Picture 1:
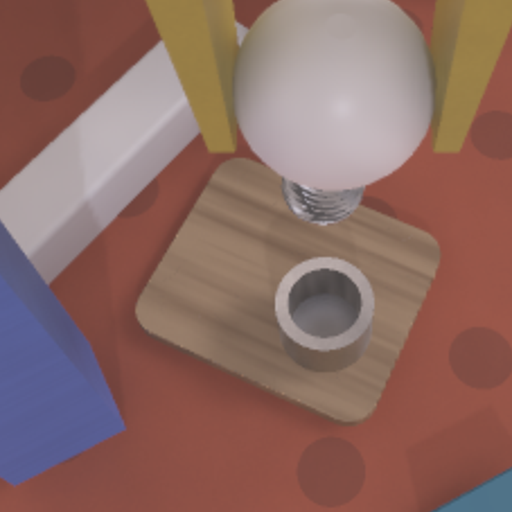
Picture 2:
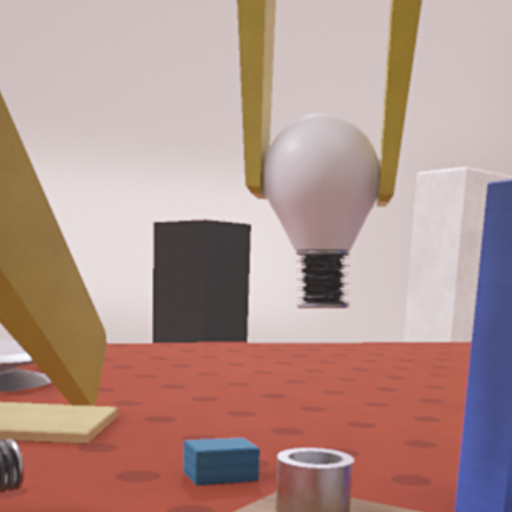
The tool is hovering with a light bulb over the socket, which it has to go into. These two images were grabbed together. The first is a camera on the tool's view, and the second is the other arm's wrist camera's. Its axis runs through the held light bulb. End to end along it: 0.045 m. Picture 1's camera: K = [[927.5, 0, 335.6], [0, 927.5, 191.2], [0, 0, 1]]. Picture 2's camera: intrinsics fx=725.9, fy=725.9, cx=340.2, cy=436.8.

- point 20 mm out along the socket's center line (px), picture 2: (319, 383)
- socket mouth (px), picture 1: (324, 302)
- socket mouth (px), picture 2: (315, 457)
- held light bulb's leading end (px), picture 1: (322, 189)
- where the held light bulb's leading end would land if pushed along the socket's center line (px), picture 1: (324, 280)
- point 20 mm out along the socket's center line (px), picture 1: (323, 263)
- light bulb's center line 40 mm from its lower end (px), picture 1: (338, 50)
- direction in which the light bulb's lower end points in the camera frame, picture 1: [-0.07, 0.45, 0.89]
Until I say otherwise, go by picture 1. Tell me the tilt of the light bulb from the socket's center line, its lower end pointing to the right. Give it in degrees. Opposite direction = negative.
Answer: -4
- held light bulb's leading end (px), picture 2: (323, 308)
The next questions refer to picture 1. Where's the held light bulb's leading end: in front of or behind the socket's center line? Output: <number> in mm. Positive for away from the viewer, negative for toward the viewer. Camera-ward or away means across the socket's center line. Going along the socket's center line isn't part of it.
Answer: 4.8
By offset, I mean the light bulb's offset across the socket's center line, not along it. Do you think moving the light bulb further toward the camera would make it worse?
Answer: No
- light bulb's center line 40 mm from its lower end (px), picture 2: (321, 138)
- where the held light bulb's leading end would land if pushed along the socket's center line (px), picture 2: (314, 462)
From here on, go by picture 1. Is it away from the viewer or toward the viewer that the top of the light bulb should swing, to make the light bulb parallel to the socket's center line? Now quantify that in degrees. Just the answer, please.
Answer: away, 1 degree
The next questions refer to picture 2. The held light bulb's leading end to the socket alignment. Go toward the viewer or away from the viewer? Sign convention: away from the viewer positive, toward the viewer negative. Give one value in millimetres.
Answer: 4.8
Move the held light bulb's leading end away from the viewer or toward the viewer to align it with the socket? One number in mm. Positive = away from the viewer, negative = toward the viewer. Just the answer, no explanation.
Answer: 4.8
